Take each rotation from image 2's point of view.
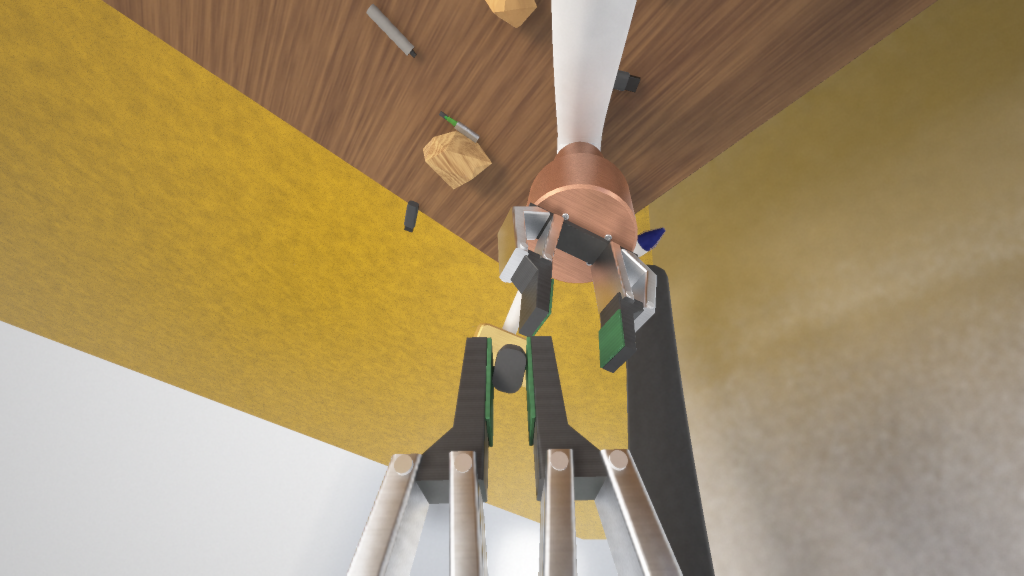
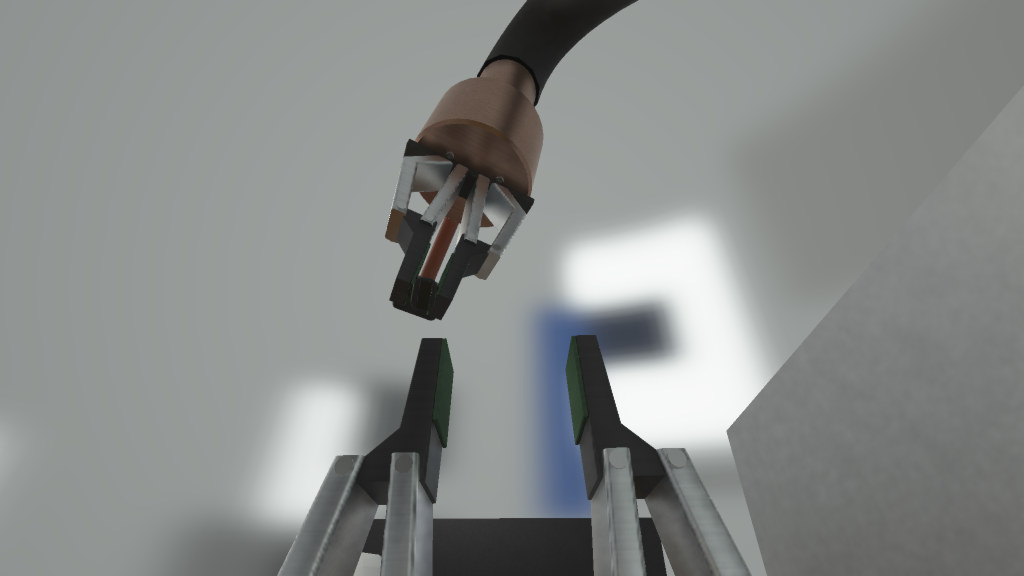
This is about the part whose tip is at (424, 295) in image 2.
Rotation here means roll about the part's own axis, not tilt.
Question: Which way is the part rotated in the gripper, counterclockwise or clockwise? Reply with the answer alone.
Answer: Counterclockwise
